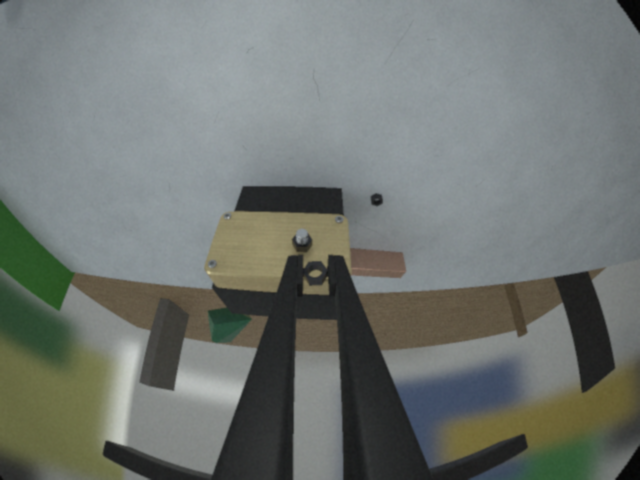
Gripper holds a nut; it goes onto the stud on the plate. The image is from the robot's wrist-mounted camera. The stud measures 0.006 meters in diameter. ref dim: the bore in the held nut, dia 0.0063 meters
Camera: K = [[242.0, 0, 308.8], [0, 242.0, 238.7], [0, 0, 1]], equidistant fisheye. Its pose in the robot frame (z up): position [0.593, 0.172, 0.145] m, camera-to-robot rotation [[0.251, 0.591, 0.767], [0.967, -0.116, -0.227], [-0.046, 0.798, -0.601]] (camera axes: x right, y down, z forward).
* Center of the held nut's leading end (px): (315, 276)
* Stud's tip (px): (301, 232)
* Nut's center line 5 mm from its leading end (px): (314, 270)
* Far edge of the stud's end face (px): (302, 228)
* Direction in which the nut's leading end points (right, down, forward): [0.11, 0.61, 0.79]
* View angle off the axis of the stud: 38.5°
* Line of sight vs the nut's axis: 29.2°
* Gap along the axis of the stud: 0.7 mm
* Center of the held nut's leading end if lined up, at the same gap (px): (301, 231)
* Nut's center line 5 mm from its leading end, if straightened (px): (316, 270)
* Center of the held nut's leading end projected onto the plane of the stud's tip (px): (315, 277)
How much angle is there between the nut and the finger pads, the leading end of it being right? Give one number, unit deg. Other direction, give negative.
6.1
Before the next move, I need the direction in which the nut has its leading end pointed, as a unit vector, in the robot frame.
[0.99, -0.15, 0.01]
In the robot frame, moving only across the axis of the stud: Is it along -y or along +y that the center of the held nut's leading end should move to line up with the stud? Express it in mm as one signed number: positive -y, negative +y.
7.5
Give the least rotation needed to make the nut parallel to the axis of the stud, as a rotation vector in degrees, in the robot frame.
[0, 0, -6]
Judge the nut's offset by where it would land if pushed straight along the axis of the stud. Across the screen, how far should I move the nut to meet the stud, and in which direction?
6.6 mm to the left
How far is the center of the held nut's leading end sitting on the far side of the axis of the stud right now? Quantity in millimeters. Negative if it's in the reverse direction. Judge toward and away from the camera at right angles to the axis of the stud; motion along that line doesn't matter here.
-25.2
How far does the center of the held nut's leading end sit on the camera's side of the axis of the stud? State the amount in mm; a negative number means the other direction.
25.2
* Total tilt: 6.3°
